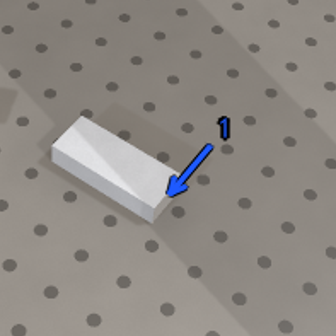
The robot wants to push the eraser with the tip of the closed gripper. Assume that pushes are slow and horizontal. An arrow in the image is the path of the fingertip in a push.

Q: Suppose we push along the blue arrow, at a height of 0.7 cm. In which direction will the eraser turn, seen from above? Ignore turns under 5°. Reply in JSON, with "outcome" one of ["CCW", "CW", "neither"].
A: {"outcome": "CW"}
